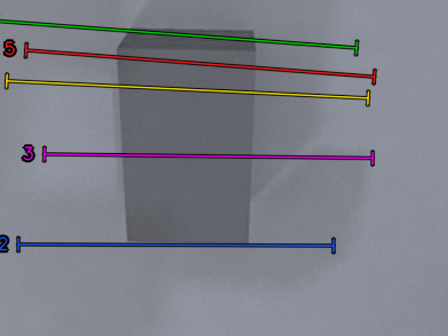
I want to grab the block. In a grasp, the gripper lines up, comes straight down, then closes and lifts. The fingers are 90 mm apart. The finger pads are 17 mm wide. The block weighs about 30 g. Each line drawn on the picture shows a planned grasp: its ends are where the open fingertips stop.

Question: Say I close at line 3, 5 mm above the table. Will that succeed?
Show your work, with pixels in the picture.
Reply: Open fingertips: (44, 154) and (372, 158)
Way in: clear.
The fingers overlap it by 15 mm from their tips.
Width at the pads: 32 mm
Once gripped, the pads press on it head-on.
Weight: about 30 g
Center of mass: (189, 136), 8 mm horizontally from the middle of where it's gripped
The pads can hold that.
Answer: Yes
